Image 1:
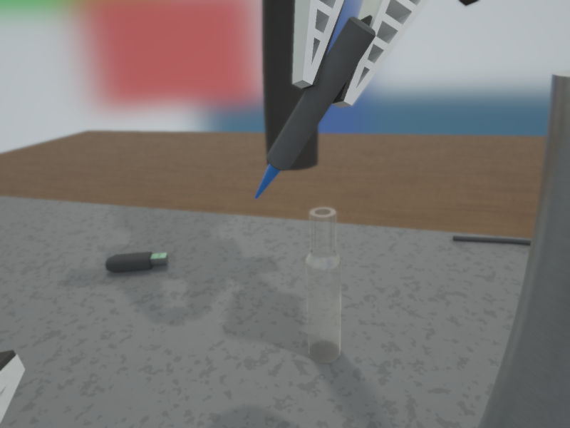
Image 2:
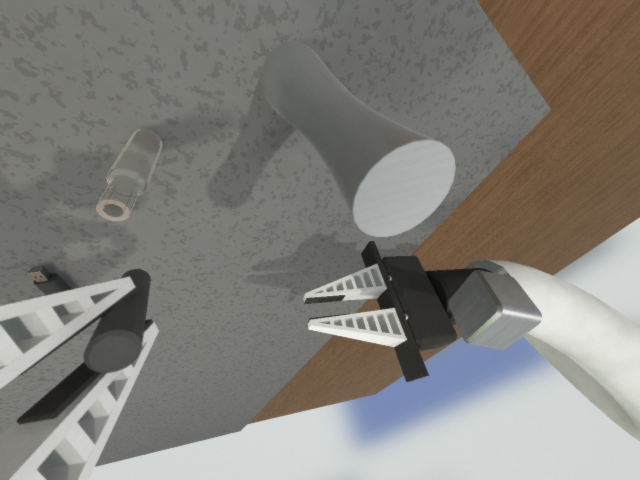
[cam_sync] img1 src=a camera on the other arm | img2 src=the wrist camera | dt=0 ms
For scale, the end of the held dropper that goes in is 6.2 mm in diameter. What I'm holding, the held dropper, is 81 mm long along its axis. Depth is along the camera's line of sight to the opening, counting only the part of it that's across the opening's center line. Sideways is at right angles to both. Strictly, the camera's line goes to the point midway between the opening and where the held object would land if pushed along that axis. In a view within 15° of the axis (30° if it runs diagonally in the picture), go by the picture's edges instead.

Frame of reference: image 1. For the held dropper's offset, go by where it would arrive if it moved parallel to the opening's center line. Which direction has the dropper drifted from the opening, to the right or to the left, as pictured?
It has drifted to the left.

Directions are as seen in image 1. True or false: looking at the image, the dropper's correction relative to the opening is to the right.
True

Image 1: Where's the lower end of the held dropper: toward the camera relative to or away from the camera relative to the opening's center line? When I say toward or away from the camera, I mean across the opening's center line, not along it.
Toward

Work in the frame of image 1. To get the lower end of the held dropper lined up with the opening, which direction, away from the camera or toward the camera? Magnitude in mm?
Away, 4.8 mm

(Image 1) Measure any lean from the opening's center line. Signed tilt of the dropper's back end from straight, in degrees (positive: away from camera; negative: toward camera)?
-14°

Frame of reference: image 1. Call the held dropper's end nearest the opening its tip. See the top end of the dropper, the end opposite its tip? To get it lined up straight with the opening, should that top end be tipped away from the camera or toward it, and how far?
Away from the camera, 14 degrees.

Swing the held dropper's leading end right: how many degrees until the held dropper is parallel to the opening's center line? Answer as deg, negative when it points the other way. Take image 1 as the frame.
32

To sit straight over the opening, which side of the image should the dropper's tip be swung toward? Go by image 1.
Right

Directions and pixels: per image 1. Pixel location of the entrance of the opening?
(322, 211)

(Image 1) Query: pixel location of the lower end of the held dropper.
(255, 198)

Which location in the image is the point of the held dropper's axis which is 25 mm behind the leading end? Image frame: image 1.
(283, 153)

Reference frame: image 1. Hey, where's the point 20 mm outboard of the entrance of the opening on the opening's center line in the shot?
(322, 170)

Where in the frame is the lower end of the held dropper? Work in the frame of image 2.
(139, 269)

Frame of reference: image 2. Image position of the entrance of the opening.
(113, 210)

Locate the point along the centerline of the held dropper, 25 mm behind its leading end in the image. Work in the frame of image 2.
(135, 283)

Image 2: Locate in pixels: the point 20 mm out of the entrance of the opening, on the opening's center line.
(99, 239)

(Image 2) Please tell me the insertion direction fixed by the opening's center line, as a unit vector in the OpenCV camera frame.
[-0.29, -0.67, 0.68]

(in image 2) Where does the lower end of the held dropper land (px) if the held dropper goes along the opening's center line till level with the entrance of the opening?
(143, 255)

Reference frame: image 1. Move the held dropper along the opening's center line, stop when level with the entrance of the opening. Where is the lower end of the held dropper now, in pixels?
(257, 218)

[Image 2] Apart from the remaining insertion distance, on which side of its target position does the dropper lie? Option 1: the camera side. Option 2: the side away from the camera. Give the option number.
2
